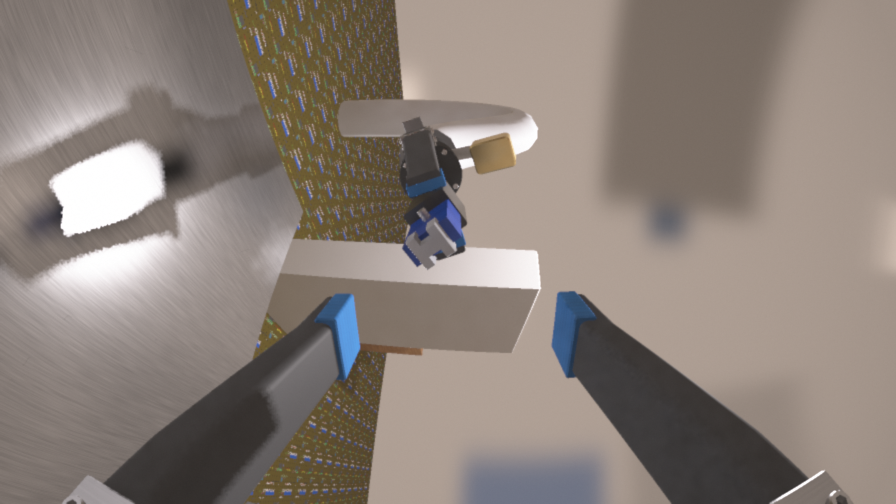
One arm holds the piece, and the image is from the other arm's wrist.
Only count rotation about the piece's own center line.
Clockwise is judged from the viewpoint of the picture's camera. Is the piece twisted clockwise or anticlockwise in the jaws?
Anticlockwise
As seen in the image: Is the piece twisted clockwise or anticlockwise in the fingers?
Anticlockwise
